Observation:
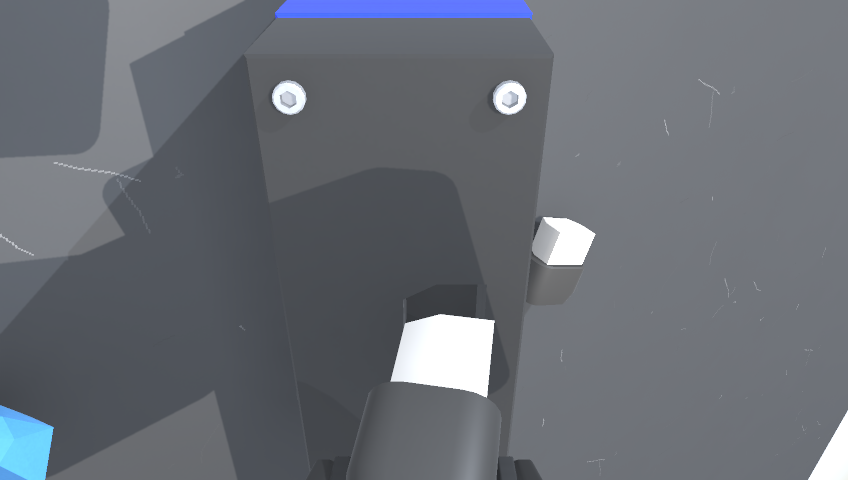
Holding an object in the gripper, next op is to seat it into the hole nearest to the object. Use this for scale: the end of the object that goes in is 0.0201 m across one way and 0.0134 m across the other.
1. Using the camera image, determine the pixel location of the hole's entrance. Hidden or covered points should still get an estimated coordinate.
(443, 332)
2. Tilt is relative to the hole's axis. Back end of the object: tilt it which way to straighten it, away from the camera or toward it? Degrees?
Toward the camera, 9.1°
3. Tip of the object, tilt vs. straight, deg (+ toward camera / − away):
9.1°
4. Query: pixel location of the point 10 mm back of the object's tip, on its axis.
(438, 410)
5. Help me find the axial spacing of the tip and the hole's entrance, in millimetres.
7.7 mm
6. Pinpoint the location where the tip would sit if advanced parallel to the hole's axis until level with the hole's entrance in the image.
(446, 324)
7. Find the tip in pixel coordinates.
(448, 356)
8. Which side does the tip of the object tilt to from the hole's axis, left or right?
right
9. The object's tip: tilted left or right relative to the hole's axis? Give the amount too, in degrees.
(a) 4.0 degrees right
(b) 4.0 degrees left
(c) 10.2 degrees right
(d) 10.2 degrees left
c
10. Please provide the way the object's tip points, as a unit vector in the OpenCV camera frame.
[0.17, -0.66, 0.73]
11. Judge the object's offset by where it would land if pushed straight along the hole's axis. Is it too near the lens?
Yes
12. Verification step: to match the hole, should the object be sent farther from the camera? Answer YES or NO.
YES
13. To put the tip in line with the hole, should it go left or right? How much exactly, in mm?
left, 0.6 mm
